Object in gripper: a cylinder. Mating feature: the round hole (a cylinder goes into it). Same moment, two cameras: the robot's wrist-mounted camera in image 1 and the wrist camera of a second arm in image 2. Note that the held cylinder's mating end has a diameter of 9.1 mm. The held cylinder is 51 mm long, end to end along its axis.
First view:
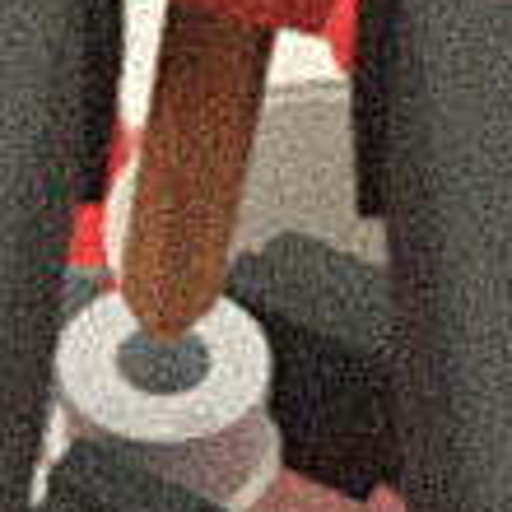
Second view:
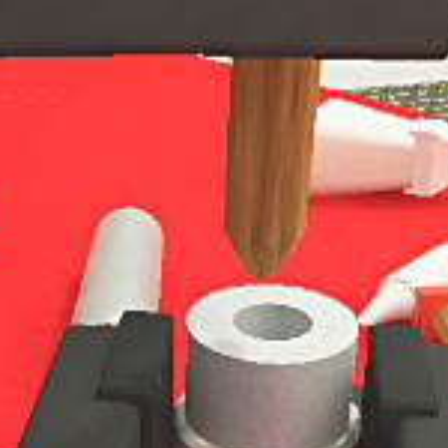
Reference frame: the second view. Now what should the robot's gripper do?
Swing the cylinder's tail end 7 degrees away from the camera, pivoting on its tip. Move the cylinder 1.7 mm right and 0.9 mm away from the camera. Then push it straight in.
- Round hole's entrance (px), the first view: (163, 359)
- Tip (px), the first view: (161, 325)
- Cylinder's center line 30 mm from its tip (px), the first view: (207, 90)
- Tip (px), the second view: (260, 268)
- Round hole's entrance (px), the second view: (272, 321)
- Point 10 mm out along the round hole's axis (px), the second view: (277, 241)
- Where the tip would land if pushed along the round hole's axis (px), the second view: (257, 324)
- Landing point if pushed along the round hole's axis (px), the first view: (161, 374)
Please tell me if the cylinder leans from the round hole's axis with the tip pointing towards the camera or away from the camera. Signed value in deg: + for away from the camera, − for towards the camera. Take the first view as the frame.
3
